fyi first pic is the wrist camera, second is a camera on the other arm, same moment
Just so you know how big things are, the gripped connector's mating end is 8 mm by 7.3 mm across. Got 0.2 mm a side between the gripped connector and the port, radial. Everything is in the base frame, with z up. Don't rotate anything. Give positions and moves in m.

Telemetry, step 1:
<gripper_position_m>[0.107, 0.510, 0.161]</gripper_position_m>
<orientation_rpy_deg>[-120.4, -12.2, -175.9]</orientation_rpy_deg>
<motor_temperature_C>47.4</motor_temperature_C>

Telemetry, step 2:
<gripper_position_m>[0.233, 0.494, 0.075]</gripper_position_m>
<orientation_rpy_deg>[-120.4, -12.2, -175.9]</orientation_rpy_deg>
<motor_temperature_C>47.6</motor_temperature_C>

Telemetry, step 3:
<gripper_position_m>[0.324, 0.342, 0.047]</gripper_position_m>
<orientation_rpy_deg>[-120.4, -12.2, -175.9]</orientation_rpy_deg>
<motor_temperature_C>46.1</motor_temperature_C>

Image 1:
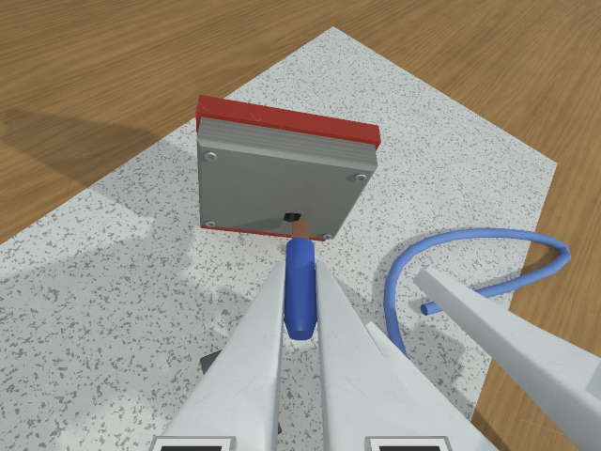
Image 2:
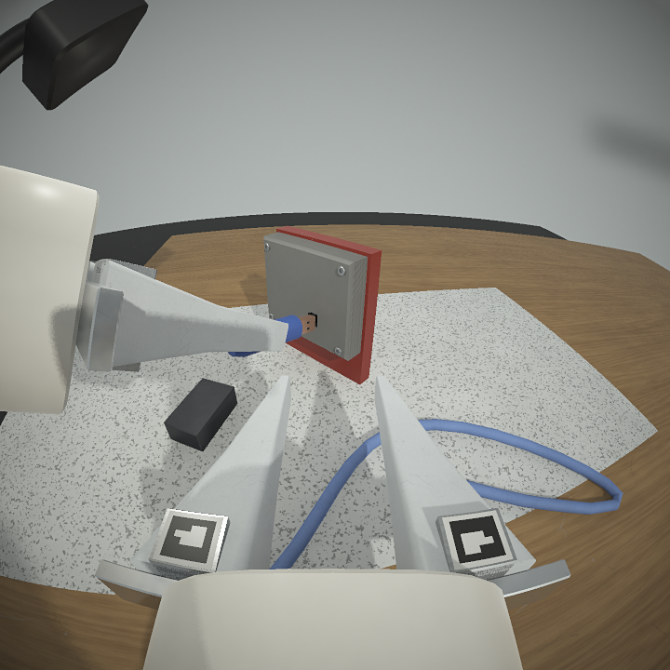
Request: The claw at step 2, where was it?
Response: [0.233, 0.494, 0.075]
